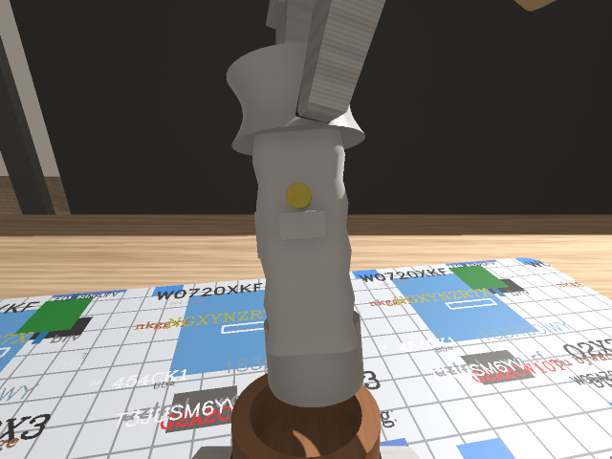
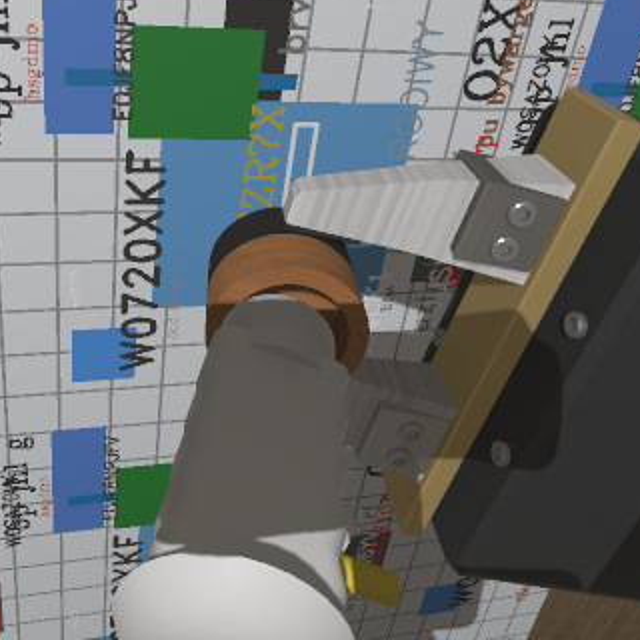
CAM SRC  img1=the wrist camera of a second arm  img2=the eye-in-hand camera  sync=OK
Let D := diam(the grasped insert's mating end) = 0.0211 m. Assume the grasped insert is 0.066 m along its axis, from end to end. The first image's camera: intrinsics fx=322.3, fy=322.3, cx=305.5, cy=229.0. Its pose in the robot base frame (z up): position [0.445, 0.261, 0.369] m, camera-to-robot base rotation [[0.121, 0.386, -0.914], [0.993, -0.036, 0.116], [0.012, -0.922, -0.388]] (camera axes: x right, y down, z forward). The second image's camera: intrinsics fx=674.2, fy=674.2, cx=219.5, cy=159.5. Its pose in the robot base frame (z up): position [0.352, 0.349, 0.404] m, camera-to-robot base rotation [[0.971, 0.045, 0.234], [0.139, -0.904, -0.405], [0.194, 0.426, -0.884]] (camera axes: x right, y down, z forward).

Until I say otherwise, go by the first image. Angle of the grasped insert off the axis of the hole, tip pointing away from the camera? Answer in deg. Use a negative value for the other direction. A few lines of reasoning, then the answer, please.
If it were straight, the grasped insert would be seen about 54° from end-on
It's seen about 63° from end-on
Its tail end leans 63 - 54 = 9° away from the camera, so its tip points towards the camera
Final answer: -9

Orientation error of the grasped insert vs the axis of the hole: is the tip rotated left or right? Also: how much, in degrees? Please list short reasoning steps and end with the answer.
Tip at (316, 380)
50 mm back along its center line: (299, 154)
If it were straight, that would be at (317, 149)
The difference has a component of 18.6 px left
At about 4.87 px/mm, that's 18.6 / 4.87 = 3.8 mm
Its tail end leans asin(3.8 / 50) = 4° that way, so its tip points right
Final answer: 4° right

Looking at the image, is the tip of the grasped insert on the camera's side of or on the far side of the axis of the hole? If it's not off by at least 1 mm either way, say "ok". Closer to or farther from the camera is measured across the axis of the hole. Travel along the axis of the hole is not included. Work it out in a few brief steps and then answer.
The first image: tip at (316, 380), hole at (305, 408)
The second image: tip at (277, 339), hole at (287, 336)
Let g be the gap along the axis, d the offset away from the first image's camera, and s the offset to the right in the first image
s ≈ 2.3 mm
In the first image it looks 5.4 mm out along the axis: 0.77 g + 0.64 d - 0.01 s = 5.4
In the second image it looks -1.9 mm across the axis (right is positive): -0.91 d + 0.4 s = -1.9
Solving: g = 4.5 mm, d = 3.1 mm
Final answer: far side

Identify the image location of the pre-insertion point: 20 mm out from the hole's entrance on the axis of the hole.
(305, 322)

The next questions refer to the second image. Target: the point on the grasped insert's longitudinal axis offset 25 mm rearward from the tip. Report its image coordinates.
(260, 447)

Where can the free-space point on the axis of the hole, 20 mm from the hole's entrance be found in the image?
(296, 413)

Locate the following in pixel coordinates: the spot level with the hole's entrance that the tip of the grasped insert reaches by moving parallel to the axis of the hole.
(275, 323)

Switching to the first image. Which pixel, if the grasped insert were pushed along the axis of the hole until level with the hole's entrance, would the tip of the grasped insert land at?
(316, 399)

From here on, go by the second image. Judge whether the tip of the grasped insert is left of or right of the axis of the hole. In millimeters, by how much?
1.9 mm left

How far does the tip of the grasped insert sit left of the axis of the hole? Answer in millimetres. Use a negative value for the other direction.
+1.9
